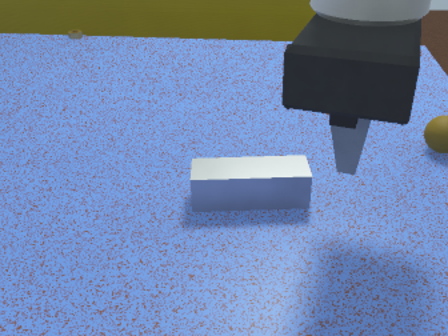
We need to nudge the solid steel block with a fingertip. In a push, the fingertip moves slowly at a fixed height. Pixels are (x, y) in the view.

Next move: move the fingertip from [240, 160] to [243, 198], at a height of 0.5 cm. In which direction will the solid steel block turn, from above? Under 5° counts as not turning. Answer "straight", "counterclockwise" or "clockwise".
counterclockwise
